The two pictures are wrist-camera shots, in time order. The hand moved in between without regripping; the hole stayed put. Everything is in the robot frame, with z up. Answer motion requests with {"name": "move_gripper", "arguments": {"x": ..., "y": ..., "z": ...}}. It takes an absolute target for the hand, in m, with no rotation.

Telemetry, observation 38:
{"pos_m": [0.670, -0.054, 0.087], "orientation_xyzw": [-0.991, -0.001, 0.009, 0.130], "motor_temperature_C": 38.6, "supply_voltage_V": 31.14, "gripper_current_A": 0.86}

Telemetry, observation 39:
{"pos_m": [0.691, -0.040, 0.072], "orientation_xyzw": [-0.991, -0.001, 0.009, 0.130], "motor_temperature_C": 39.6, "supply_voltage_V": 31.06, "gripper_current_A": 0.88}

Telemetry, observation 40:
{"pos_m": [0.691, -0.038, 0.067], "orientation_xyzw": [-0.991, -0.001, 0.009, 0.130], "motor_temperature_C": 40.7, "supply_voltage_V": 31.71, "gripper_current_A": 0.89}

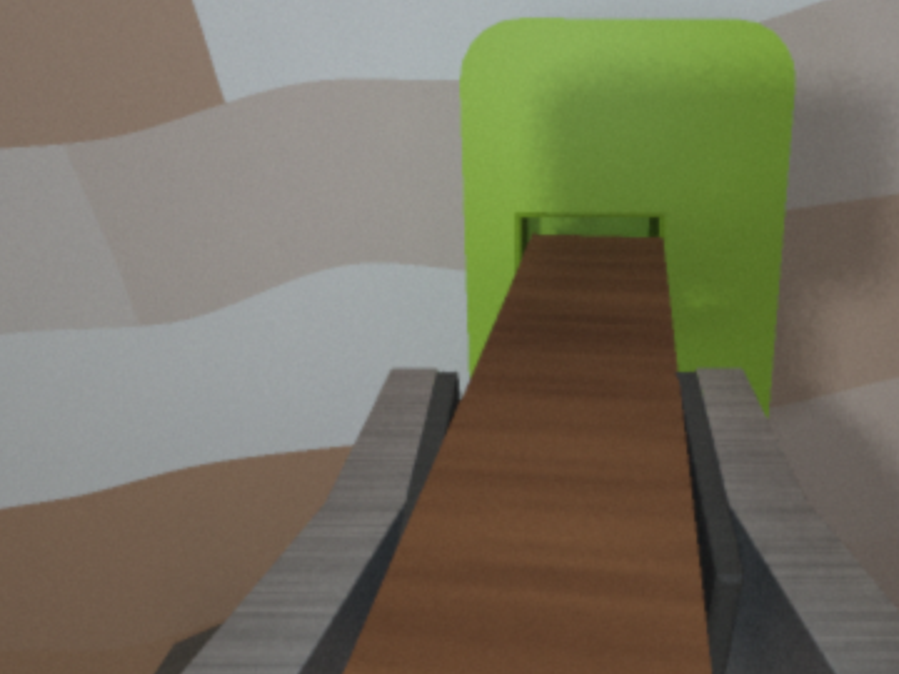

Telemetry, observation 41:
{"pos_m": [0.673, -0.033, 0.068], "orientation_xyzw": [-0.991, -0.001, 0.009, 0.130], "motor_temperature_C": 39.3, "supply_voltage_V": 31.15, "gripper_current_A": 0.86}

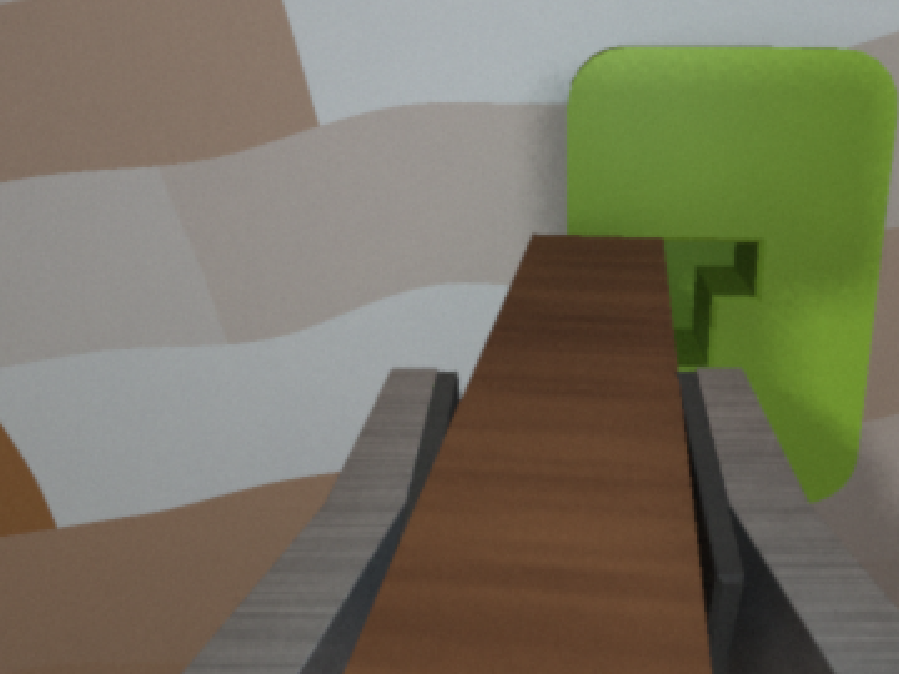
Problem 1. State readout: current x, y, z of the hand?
[0.673, -0.033, 0.068]
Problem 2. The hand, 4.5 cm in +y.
{"name": "move_gripper", "arguments": {"x": 0.673, "y": 0.012, "z": 0.068}}
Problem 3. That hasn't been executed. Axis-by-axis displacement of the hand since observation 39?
[-0.018, 0.007, -0.004]
